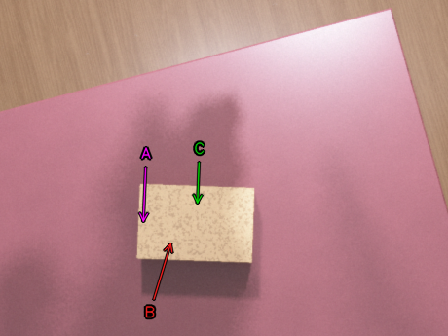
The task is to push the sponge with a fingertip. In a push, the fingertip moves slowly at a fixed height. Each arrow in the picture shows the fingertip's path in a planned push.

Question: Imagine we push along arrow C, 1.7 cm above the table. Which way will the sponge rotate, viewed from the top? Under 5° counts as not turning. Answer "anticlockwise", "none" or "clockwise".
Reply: none
